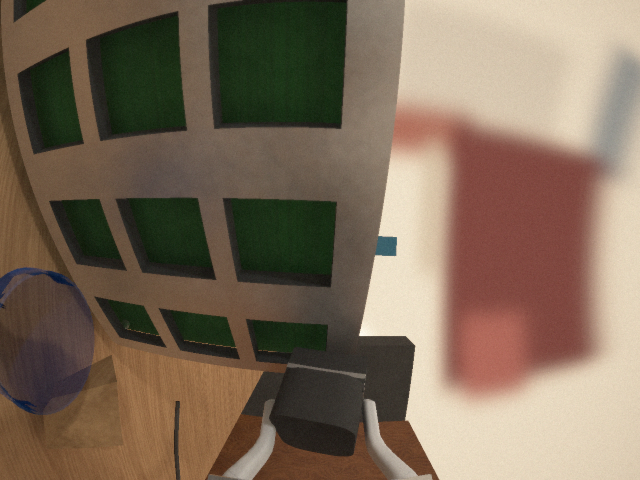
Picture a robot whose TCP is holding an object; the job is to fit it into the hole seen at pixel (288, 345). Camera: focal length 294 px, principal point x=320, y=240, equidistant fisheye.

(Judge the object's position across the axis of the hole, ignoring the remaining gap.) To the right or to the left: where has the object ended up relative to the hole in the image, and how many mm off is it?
To the right, 20 mm
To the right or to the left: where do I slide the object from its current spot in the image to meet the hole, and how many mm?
To the left, 20 mm
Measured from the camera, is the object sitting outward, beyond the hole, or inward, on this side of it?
Outward
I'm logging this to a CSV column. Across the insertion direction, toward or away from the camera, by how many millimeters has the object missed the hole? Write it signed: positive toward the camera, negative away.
-12
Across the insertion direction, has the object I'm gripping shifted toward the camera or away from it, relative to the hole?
It has shifted away from the camera.
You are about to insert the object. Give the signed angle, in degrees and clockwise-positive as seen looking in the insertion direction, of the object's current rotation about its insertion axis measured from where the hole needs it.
-5.9°
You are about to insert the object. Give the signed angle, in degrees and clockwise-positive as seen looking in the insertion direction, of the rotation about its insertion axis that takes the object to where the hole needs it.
+5.9°
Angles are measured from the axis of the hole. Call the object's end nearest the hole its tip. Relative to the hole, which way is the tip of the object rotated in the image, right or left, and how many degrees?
Right, 10.8 degrees
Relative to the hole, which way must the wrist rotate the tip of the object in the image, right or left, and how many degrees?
Left, 10.8 degrees
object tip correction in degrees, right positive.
-10.8
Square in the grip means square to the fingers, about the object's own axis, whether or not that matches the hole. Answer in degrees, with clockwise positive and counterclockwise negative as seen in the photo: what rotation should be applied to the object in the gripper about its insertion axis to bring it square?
+4.2°
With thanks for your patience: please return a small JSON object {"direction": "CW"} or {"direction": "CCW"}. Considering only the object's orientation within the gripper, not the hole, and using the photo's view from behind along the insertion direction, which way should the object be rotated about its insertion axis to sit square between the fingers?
{"direction": "CW"}
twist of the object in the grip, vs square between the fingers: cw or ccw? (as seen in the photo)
ccw
